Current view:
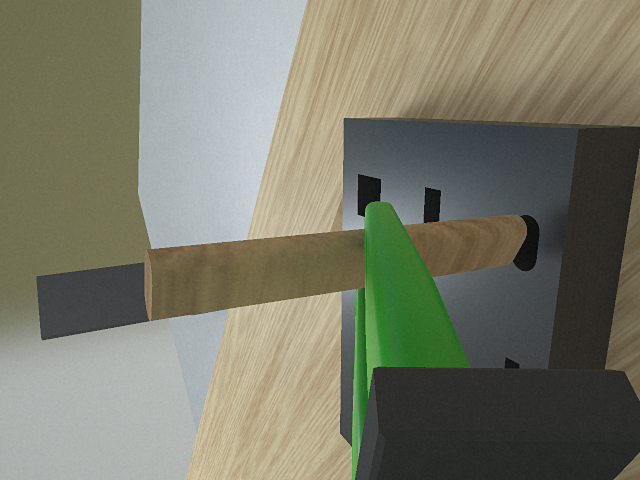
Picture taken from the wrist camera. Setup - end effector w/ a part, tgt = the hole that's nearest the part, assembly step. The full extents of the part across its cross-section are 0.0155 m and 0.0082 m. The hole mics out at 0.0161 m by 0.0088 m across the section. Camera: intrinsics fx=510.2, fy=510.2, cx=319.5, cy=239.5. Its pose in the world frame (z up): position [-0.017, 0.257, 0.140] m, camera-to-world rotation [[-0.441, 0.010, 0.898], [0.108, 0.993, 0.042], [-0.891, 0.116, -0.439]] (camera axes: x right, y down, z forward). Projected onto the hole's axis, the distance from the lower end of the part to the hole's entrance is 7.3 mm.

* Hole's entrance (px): (525, 243)
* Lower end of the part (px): (508, 240)
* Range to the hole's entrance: 15.4 cm
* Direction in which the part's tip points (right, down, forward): [0.89, -0.09, 0.44]
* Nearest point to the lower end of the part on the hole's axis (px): (506, 246)
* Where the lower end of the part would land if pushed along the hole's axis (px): (527, 237)
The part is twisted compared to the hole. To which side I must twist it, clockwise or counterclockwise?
Counterclockwise
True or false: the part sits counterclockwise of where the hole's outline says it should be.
False.
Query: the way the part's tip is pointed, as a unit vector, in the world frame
[0.00, 0.02, -1.00]
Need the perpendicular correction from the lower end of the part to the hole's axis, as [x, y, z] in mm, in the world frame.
[1.1, 1.6, 0.0]
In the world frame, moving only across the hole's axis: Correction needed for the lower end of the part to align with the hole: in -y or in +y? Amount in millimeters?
+y, 2 mm
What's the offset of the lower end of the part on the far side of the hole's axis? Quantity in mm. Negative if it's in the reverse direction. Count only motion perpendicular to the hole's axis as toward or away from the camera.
-1
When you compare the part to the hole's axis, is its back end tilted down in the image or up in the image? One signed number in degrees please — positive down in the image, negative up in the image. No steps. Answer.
-1
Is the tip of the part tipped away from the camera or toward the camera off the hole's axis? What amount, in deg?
0 deg
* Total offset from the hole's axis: 2 mm
